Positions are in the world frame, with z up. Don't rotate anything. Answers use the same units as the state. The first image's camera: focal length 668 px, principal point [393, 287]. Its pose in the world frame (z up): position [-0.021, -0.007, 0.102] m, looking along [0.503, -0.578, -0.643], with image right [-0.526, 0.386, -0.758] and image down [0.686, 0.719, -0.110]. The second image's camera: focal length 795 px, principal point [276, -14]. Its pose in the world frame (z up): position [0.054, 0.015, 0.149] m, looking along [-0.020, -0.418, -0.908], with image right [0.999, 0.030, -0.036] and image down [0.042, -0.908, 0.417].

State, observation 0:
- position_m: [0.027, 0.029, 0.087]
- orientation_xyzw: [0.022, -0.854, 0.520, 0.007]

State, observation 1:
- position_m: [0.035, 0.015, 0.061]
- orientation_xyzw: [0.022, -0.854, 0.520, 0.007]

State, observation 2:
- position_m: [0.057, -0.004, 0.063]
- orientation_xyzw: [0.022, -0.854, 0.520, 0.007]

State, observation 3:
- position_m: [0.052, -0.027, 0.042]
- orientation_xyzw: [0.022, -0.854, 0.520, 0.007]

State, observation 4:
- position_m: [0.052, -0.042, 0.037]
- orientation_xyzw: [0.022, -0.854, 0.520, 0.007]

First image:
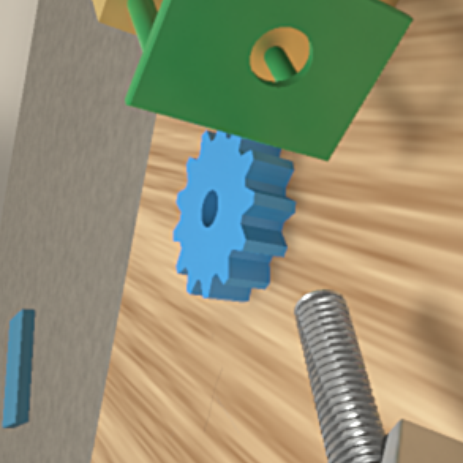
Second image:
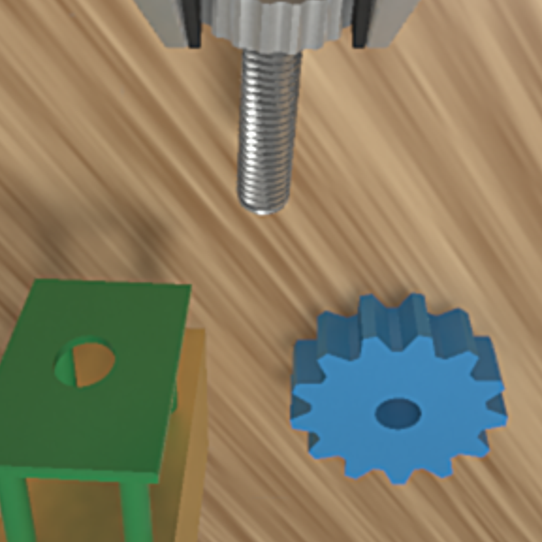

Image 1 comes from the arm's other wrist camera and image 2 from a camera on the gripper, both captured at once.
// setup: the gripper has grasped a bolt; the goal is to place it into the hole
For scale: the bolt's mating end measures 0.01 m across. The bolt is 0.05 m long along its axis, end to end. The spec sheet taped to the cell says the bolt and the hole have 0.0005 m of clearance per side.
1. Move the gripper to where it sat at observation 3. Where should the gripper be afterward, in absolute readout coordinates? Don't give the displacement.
[0.052, -0.027, 0.042]
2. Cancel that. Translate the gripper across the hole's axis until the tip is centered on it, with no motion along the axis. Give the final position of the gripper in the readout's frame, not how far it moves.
[0.021, -0.042, 0.052]
